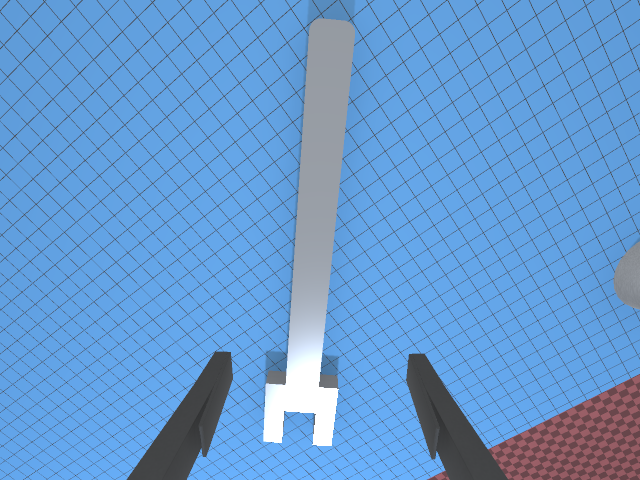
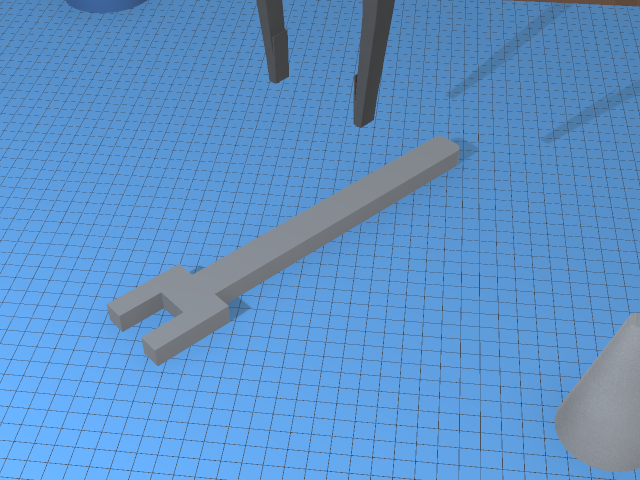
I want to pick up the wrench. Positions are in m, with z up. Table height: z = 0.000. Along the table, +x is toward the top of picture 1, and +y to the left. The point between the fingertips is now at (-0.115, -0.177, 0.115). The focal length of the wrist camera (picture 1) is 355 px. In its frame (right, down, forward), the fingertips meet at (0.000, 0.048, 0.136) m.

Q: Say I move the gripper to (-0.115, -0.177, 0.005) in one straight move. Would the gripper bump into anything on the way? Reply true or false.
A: false
